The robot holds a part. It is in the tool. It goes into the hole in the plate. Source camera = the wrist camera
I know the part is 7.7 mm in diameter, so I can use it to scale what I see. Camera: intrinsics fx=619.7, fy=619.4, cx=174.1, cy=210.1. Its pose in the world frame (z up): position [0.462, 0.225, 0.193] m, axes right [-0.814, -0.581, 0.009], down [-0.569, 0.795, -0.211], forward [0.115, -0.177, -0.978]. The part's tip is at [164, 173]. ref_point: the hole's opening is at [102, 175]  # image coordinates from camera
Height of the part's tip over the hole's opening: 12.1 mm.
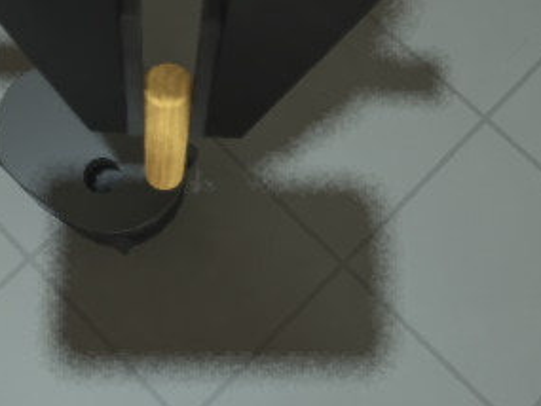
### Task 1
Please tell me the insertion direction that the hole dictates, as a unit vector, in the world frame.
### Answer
[0.00, 0.00, -1.00]

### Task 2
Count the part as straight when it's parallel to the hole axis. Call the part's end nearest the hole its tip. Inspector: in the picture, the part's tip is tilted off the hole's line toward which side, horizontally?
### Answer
Left

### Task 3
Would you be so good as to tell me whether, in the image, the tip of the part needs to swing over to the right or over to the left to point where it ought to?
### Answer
It needs to swing 3° over to the right.

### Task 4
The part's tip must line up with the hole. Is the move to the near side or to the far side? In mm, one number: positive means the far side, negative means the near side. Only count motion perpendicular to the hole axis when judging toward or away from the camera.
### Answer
6

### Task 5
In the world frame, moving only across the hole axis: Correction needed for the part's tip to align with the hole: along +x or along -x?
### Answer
+x

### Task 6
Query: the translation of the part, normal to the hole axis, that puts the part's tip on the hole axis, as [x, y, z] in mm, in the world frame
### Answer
[13.1, 5.8, 0.0]

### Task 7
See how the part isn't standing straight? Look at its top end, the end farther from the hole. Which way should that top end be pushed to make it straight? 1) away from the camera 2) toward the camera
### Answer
2

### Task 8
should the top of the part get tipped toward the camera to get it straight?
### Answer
yes

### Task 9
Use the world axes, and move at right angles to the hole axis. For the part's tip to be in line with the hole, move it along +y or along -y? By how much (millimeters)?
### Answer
+y, 6 mm
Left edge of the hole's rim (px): [83, 179]
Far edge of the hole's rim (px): [98, 157]
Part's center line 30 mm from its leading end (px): [167, 98]
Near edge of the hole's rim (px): [105, 193]
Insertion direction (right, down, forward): [-0.01, 0.21, 0.98]
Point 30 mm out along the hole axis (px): [84, 130]
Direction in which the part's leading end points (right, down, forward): [-0.03, 0.34, 0.94]
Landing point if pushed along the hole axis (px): [164, 188]
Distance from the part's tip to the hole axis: 14 mm
